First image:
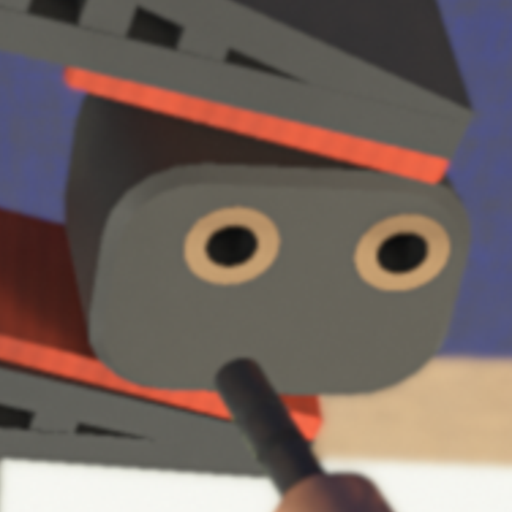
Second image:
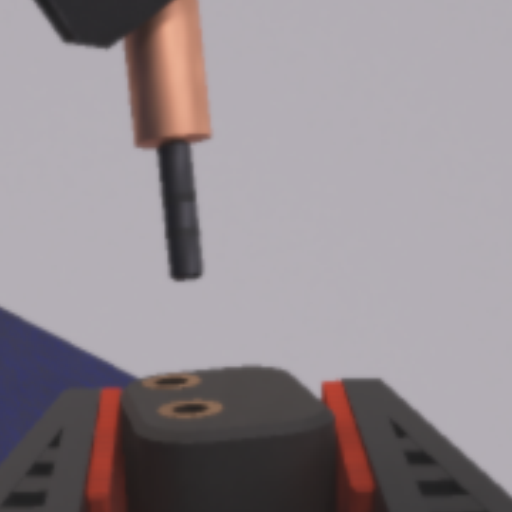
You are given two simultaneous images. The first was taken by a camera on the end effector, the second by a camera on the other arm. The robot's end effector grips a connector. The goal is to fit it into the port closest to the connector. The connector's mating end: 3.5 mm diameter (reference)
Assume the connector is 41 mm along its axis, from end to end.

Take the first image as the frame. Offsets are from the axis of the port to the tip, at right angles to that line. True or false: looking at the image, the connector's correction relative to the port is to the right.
True

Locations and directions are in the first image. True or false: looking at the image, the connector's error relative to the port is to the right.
False

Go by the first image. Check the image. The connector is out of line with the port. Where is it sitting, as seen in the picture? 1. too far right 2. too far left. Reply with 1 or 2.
2

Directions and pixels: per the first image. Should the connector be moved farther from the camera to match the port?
Yes

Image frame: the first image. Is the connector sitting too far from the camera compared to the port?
No

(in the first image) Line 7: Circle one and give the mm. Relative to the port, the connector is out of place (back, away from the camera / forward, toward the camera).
Forward, toward the camera, 1.1 mm

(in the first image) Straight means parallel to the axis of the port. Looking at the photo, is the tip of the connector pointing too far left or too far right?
It's pointing too far left.

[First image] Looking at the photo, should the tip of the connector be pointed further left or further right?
It should be pointed further right.
